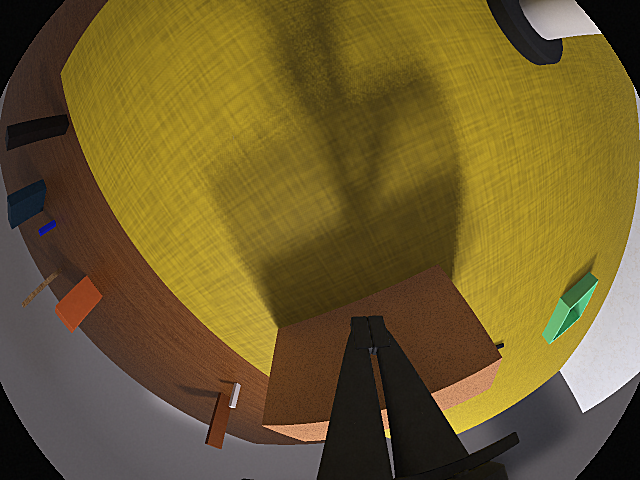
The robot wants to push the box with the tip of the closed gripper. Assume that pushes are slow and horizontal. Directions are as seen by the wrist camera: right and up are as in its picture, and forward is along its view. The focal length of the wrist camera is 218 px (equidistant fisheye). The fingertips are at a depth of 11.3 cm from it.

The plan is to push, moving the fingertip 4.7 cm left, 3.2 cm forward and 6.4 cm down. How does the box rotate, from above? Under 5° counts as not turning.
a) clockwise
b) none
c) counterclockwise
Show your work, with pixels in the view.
The push goes from (366, 320) to (292, 379).
In the view, it goes mostly left.
The center of mass is at (374, 364). Projected to the push's height, it's at (375, 370).
The push's line passes above the center of mass.
Pushing left, above the center of mass, turns it counterclockwise.
Answer: c

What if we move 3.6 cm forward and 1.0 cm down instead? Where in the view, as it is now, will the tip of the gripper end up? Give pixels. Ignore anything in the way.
(355, 315)

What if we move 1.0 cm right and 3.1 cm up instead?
(385, 264)
